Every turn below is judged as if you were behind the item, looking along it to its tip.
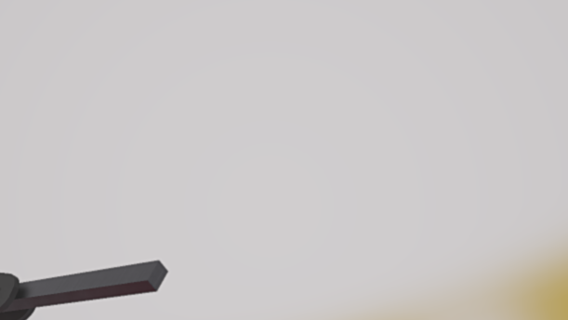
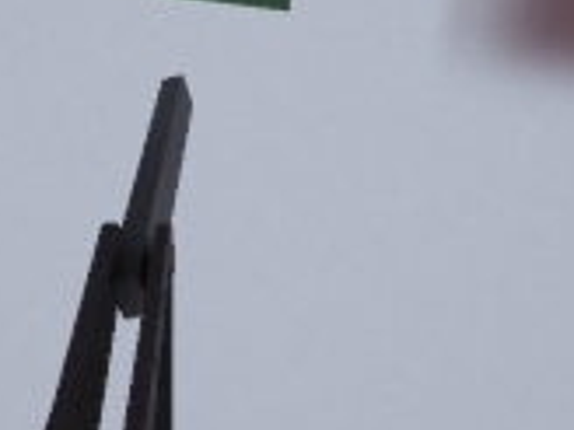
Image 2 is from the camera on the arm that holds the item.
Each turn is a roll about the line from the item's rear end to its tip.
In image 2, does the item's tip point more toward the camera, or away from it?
Away
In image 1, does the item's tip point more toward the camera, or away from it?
Toward
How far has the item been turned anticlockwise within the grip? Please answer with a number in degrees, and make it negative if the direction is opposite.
16
